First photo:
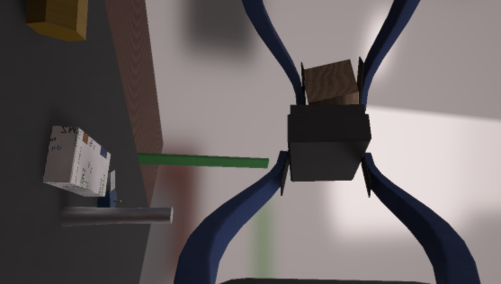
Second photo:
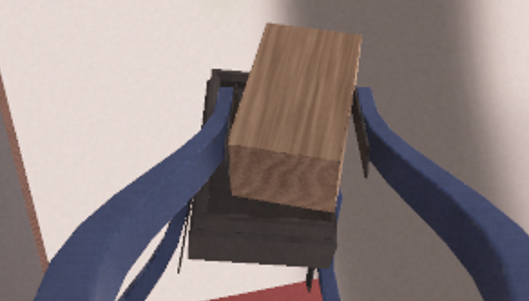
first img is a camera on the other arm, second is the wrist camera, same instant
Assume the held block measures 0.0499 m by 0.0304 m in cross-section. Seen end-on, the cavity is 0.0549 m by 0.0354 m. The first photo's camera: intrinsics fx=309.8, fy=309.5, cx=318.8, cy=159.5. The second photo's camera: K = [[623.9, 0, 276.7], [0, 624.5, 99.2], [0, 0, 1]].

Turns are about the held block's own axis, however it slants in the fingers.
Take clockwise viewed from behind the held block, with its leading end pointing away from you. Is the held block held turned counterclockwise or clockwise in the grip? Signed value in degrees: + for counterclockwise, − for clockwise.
-11
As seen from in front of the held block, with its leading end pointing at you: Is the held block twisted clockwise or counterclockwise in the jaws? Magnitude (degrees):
Counterclockwise, 11 degrees
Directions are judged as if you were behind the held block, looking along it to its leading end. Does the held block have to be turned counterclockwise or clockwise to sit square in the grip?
Counterclockwise
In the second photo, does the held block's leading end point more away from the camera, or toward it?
Away
